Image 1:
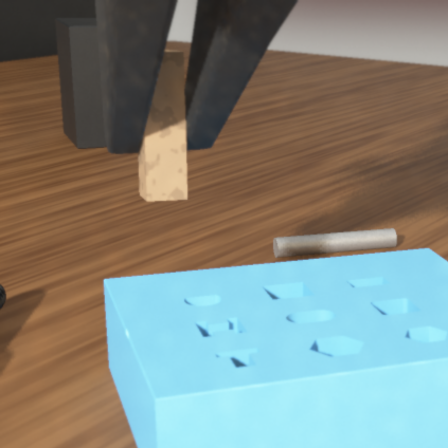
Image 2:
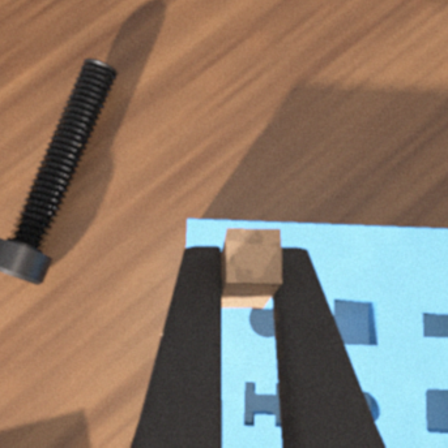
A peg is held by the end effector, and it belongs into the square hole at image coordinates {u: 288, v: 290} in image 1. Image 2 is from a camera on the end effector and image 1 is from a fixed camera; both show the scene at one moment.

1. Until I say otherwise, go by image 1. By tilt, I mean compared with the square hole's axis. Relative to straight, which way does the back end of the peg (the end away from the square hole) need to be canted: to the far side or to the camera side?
Camera side
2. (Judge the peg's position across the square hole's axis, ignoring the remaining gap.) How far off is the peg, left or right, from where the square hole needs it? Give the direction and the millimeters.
27.3 mm left
